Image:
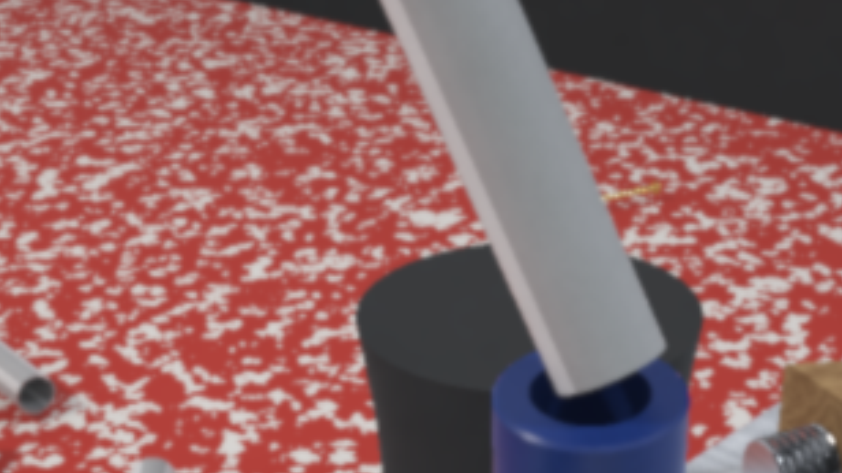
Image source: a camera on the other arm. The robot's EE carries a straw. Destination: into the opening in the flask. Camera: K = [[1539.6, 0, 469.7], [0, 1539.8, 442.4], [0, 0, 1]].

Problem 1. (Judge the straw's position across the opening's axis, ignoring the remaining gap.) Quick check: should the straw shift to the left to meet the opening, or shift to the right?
It should shift to the left.
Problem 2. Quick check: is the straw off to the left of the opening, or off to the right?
It's off to the right.
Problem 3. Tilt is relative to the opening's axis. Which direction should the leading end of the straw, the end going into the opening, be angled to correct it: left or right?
left
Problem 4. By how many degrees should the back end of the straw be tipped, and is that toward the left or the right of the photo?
24°, toward the right.
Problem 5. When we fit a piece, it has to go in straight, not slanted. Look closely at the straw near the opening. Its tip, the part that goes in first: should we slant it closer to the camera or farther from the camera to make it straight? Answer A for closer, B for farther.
B
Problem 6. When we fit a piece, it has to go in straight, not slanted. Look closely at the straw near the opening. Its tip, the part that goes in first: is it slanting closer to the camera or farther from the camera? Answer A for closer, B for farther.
A
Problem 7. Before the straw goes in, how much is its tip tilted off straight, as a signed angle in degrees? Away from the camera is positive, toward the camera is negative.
-19°
